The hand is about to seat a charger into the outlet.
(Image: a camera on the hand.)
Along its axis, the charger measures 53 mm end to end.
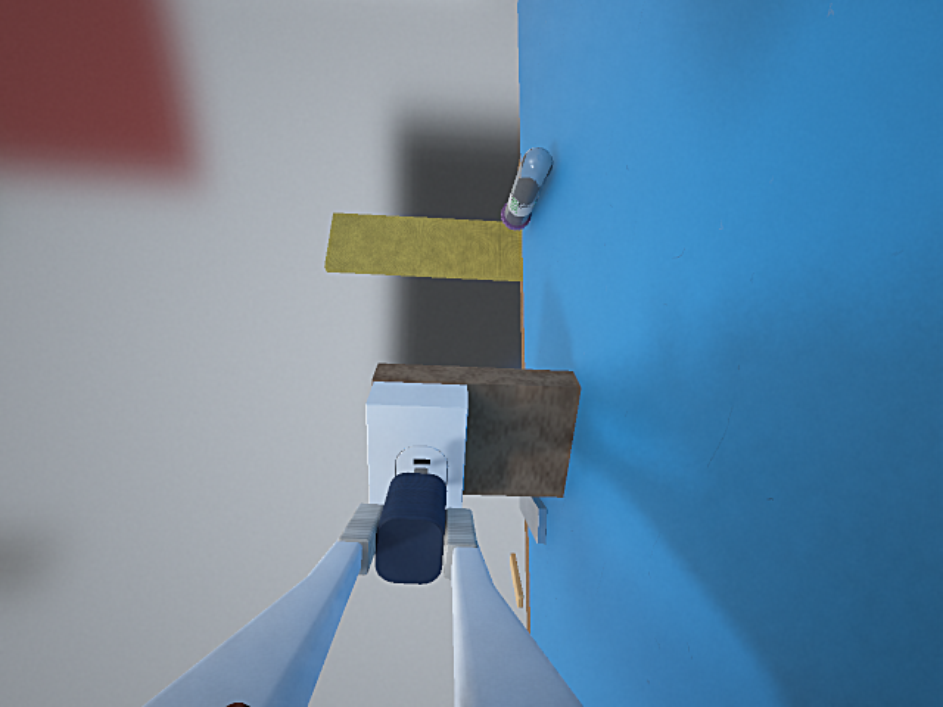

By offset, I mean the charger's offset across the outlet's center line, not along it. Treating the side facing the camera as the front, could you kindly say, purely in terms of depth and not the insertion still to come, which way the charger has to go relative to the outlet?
Toward the front

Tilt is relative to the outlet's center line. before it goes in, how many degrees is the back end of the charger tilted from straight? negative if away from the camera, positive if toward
+11°

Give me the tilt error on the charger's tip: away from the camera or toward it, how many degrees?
Away from the camera, 11°
